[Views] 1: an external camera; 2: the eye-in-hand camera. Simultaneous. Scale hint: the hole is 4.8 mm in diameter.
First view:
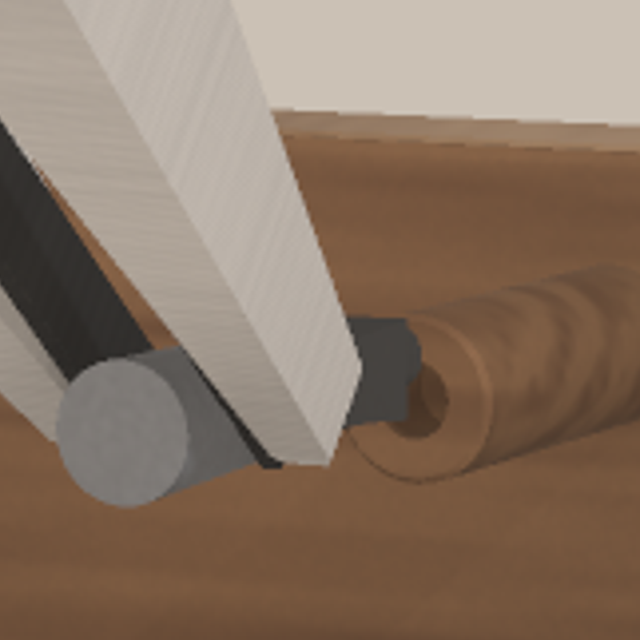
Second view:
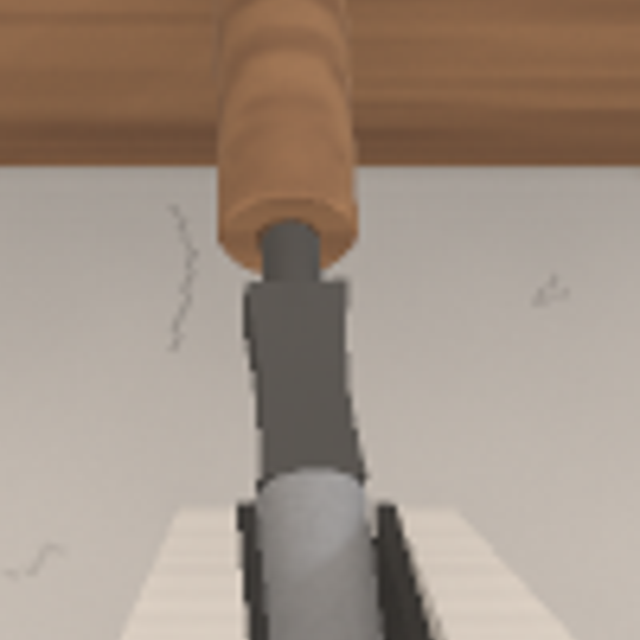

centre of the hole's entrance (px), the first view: (412, 399)
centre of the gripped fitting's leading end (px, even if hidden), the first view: (394, 354)
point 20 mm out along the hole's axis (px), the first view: (257, 443)
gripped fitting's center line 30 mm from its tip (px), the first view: (171, 418)
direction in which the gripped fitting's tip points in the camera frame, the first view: [0.42, -0.21, 0.88]
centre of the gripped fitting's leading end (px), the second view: (289, 237)
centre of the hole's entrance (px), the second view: (288, 238)
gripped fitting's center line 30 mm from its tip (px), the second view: (319, 611)
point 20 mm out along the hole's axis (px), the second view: (295, 472)
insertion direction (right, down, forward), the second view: [0.00, -0.87, 0.50]
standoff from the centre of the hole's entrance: 2 mm
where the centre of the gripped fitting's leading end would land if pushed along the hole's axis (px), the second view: (288, 212)
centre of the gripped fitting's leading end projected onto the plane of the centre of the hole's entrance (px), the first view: (411, 349)
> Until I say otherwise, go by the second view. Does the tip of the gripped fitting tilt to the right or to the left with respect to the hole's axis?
left
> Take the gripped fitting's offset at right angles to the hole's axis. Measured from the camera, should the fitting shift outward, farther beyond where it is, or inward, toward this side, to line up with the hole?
Outward
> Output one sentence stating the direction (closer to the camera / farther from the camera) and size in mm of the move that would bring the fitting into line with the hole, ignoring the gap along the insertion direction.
Move it 3 mm farther from the camera.
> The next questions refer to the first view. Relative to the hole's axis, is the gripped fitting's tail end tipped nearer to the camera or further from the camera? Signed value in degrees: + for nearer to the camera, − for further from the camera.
2
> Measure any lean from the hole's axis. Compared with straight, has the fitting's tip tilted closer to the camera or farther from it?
Farther from the camera.
